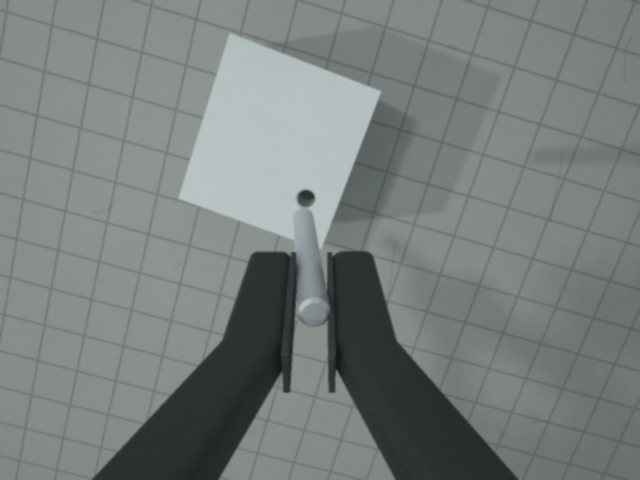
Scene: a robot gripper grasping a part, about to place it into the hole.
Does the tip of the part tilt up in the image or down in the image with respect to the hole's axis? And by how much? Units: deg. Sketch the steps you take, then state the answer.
Tip at (303, 217)
50 mm back along its center line: (310, 281)
If it were straight, that would be at (295, 262)
The difference has a component of 19.8 px down in the image
At about 4.41 px/mm, that's 19.8 / 4.41 = 4.5 mm
Its tail end leans asin(4.5 / 50) = 5° that way, so its tip points up in the image
Answer: up, 5°
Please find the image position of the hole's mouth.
(306, 198)
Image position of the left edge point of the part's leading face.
(295, 217)
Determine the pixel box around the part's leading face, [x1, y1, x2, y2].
[295, 209, 310, 224]
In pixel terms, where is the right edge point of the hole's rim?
(315, 198)
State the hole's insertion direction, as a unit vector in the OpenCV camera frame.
[0.00, -0.24, 0.97]
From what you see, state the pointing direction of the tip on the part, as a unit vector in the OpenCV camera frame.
[-0.06, -0.32, 0.94]
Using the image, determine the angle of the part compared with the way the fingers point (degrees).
12°
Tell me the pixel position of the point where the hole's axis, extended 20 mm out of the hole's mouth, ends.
(304, 208)
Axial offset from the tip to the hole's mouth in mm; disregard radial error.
Hard to tell when looking along the axis: about 26 to 47 mm. A side view would settle it.
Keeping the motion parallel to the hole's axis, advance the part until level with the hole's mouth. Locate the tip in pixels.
(306, 198)
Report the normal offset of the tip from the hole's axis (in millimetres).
0.1 mm
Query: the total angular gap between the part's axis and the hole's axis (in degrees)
6°
